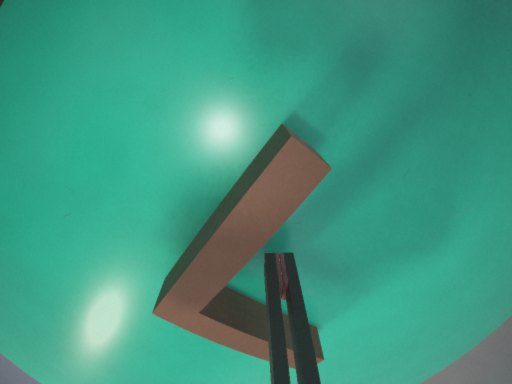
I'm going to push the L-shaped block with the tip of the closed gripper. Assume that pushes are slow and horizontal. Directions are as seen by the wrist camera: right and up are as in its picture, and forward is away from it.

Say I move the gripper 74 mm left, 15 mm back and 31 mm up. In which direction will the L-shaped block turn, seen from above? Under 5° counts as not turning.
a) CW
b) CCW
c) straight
b

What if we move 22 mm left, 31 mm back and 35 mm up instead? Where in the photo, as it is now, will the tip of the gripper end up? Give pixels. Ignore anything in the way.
[226, 191]

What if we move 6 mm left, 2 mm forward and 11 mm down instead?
[265, 280]

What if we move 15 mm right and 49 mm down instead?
[302, 341]

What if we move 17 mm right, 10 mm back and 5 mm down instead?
[315, 276]

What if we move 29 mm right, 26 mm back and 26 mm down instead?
[346, 326]

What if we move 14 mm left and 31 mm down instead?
[251, 316]

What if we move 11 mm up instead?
[278, 240]
